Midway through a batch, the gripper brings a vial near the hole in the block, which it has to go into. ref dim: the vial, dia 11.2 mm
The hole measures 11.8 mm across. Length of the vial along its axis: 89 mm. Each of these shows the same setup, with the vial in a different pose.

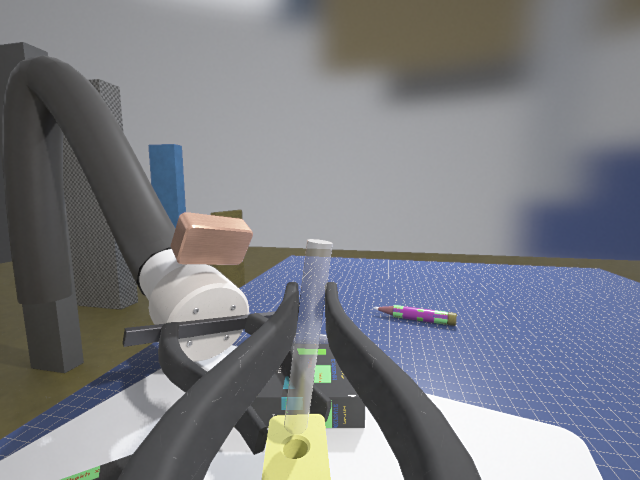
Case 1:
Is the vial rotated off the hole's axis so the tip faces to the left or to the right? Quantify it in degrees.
7° left
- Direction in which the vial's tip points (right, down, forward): [-0.13, 0.98, 0.14]

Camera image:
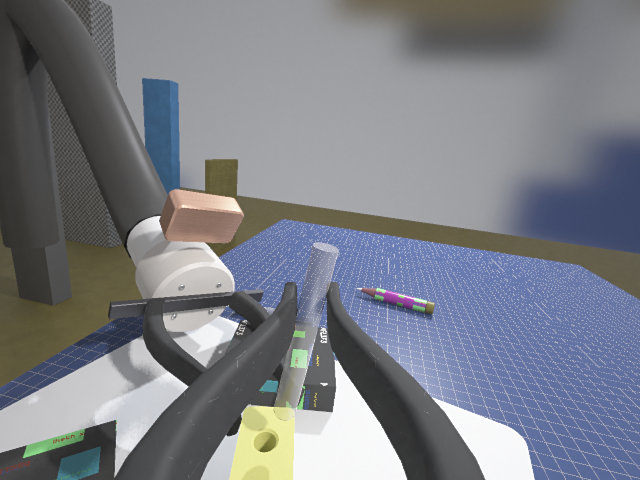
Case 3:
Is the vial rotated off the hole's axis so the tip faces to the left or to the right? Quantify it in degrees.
7° left
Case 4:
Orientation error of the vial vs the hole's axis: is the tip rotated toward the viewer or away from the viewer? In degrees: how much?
1° away
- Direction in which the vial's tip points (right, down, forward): [-0.23, 0.93, 0.28]

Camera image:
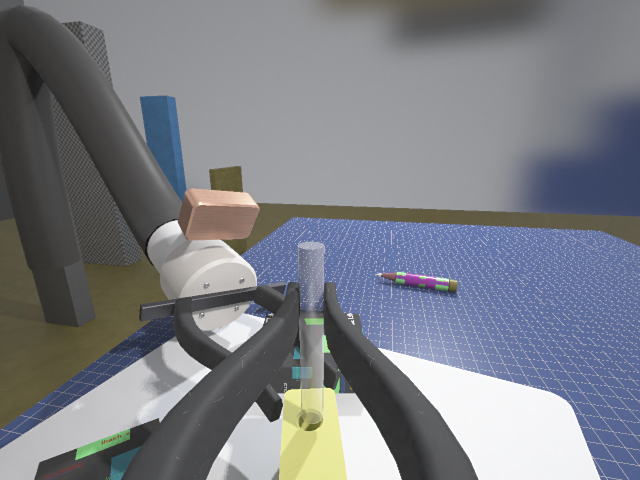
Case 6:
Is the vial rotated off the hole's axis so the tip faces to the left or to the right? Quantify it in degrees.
0°
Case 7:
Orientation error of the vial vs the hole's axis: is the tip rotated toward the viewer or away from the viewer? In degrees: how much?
0°
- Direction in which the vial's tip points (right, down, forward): [0.00, 0.96, 0.28]

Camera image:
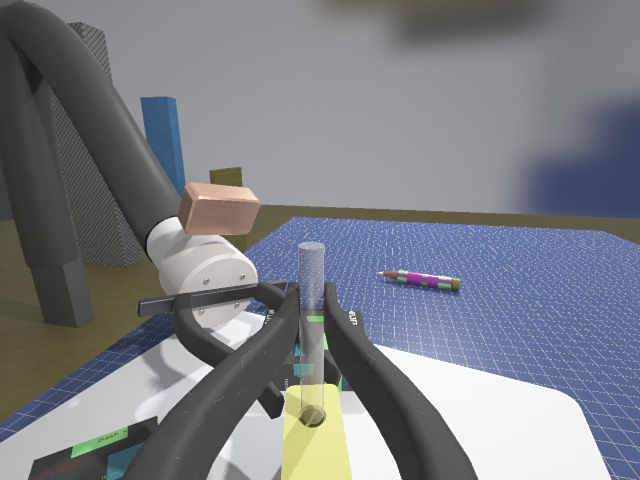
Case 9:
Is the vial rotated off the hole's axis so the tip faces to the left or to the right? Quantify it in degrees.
0°
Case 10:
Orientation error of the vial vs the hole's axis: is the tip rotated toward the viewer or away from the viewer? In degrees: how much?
0°
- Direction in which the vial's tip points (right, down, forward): [0.00, 0.96, 0.28]
